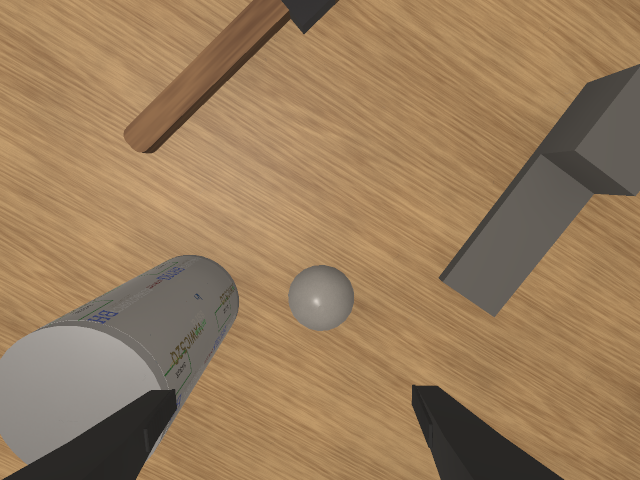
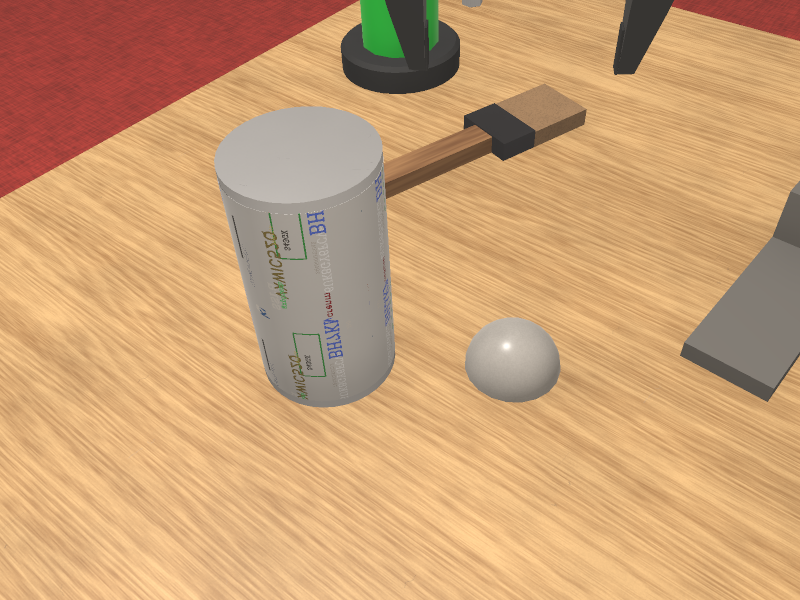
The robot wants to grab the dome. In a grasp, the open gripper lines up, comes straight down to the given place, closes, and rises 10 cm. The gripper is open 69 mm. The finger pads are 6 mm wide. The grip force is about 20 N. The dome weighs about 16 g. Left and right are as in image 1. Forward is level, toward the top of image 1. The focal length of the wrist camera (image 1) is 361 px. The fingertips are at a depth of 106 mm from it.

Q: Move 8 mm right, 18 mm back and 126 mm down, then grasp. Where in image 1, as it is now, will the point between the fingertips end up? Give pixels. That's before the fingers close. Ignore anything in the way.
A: (322, 305)

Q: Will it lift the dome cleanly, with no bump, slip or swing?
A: No.

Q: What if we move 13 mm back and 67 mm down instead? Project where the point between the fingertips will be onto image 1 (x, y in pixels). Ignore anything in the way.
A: (305, 338)

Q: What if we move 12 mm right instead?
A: (333, 396)
